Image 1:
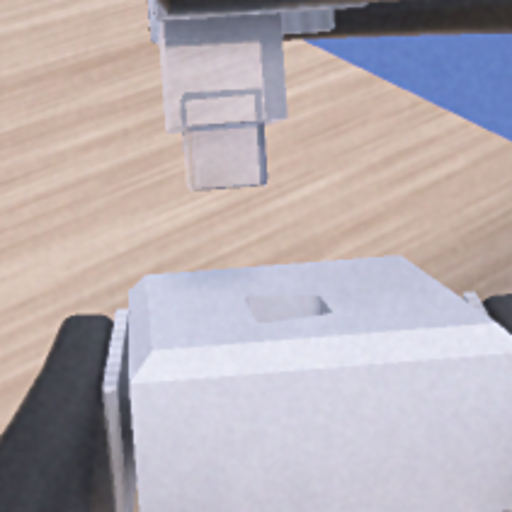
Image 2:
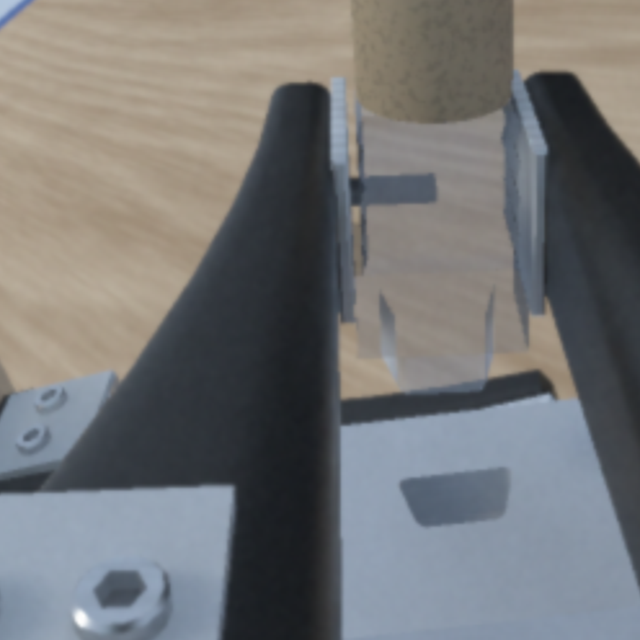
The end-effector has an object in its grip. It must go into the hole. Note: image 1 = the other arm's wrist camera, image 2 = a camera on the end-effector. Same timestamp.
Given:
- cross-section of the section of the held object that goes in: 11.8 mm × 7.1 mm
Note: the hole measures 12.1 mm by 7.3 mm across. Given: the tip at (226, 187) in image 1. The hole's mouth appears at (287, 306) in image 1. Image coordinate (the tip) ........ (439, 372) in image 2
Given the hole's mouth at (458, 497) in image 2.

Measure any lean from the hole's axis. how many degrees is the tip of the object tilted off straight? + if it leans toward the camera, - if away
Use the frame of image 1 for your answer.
+5°

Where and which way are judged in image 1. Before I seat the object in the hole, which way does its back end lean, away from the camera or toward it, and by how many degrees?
Away from the camera, by 5 degrees.

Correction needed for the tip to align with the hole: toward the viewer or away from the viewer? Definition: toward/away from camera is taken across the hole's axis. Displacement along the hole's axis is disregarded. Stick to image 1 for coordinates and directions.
Away

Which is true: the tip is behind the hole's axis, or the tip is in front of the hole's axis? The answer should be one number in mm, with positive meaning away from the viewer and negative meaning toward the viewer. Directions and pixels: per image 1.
-1
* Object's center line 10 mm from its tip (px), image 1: (218, 79)
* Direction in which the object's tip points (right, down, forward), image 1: [0.08, 0.99, 0.07]
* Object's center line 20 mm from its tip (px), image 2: (436, 201)
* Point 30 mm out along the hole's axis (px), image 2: (423, 246)
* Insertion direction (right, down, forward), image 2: [0.14, 0.92, 0.35]
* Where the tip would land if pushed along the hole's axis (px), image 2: (452, 463)
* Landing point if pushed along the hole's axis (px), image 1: (234, 310)

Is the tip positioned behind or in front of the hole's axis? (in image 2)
Behind
